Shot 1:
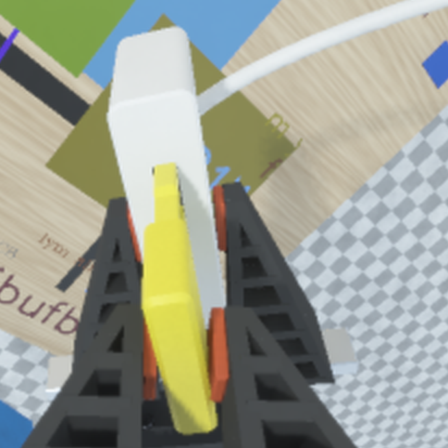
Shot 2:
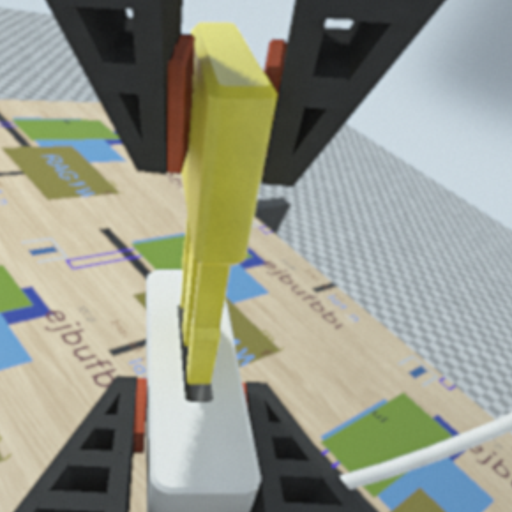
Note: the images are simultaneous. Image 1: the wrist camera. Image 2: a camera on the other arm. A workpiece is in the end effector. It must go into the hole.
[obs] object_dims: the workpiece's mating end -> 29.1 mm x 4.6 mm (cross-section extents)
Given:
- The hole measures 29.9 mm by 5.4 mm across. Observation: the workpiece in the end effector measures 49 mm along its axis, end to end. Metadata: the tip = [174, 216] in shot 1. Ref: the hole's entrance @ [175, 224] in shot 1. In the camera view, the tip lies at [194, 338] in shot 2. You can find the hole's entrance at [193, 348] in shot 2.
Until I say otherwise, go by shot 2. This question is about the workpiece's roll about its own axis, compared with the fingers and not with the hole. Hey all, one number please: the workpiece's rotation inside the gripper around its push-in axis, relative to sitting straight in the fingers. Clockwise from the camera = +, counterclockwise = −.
-12.8°
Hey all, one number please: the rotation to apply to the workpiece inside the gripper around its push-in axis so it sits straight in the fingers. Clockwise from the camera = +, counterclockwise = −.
12.8°
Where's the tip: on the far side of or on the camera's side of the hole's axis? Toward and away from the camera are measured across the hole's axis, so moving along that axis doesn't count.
Far side
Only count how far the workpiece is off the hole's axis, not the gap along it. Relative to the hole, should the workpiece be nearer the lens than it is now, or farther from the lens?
Nearer
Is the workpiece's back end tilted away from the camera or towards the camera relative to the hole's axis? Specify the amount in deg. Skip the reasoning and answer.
0.1° towards
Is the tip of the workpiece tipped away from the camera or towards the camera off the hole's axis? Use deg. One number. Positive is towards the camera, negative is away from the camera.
-0.1
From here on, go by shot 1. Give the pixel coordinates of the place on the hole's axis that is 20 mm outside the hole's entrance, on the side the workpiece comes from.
[177, 277]
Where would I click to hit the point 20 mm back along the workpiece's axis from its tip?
[177, 269]
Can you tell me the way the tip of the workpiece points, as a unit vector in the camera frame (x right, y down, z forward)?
[0.02, -0.69, 0.72]
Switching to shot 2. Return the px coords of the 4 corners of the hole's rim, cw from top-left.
[176, 303], [200, 303], [213, 402], [184, 402]
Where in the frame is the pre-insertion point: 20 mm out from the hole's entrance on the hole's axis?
[203, 261]
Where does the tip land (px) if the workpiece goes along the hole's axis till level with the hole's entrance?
[194, 340]
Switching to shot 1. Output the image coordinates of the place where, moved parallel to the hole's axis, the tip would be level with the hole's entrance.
[174, 215]
